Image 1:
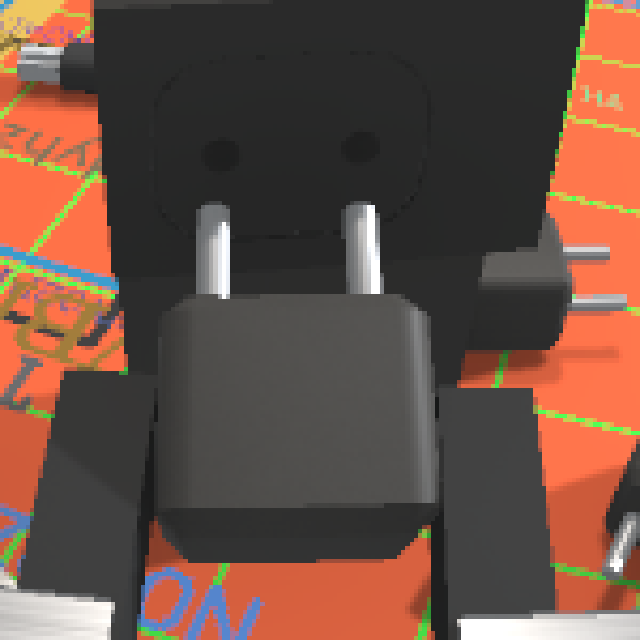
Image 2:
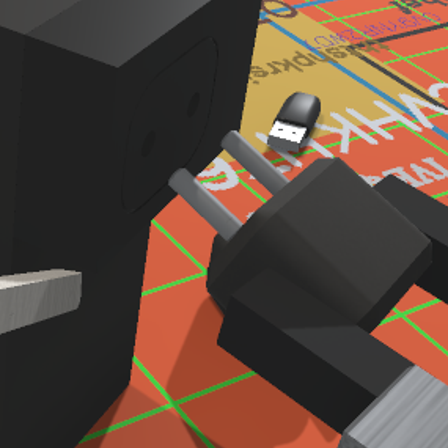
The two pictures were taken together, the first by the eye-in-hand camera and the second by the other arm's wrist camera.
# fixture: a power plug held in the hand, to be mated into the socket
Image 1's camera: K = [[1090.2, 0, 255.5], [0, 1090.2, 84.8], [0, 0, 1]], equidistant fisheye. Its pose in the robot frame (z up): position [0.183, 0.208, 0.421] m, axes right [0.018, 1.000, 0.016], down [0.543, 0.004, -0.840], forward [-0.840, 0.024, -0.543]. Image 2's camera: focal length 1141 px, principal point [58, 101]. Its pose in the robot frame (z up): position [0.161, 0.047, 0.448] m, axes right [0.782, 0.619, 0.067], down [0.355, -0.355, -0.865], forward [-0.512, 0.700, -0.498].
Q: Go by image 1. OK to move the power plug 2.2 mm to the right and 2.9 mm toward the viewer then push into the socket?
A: Not yet. Swing the power plug's back end 10° to the right and 22° toward the viewer, pivoting on its tip. Then make that move, and guide it straight in.
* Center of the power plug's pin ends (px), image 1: [287, 208]
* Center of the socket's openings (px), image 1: [291, 151]
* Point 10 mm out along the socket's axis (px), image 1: [302, 198]
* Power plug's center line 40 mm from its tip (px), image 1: [295, 512]
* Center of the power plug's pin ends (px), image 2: [201, 154]
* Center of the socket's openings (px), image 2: [171, 123]
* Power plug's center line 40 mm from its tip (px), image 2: [357, 302]
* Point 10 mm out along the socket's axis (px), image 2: [217, 140]
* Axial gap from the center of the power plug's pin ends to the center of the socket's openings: 7.8 mm
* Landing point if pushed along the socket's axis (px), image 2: [166, 141]
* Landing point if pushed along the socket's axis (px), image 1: [279, 172]
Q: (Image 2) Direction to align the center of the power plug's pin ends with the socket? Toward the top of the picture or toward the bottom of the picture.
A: Up
